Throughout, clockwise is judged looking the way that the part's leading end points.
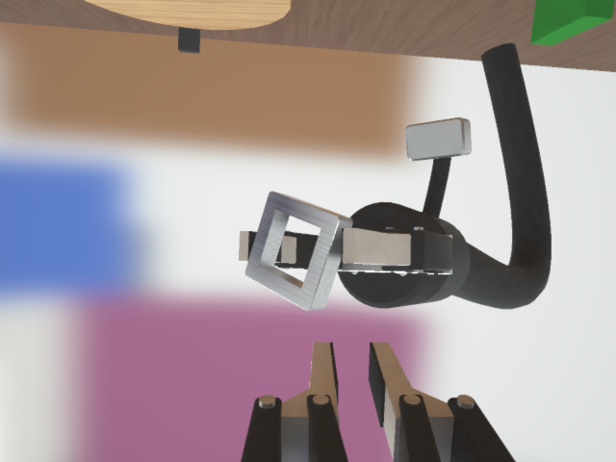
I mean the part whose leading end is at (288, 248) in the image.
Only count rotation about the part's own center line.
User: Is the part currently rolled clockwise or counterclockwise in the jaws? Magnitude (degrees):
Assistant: Counterclockwise, 20°
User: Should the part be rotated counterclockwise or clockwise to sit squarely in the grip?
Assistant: Clockwise
